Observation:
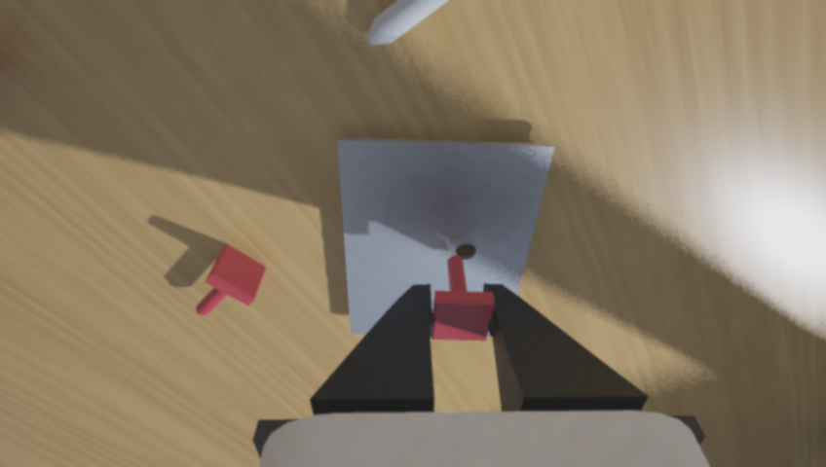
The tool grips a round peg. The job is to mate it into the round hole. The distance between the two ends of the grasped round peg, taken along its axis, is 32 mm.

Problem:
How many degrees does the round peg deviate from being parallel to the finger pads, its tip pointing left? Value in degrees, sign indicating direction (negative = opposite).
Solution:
0
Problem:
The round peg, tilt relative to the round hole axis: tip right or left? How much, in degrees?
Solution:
right, 1°
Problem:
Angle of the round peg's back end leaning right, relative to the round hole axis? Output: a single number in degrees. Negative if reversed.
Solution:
-1
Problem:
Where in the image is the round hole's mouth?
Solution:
x=465, y=251
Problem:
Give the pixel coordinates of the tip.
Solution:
x=454, y=255
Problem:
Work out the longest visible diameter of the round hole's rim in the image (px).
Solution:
21 px
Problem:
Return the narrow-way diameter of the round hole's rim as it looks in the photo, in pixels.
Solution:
16 px
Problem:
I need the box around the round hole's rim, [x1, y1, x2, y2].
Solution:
[455, 243, 476, 259]
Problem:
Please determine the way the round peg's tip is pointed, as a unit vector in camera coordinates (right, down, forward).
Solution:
[0.00, -0.61, 0.79]
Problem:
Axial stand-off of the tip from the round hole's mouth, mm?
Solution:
2 mm
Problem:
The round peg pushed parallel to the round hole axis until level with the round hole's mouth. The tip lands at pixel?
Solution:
x=453, y=252
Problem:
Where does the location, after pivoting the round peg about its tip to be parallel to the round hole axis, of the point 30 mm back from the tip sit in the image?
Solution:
x=462, y=317
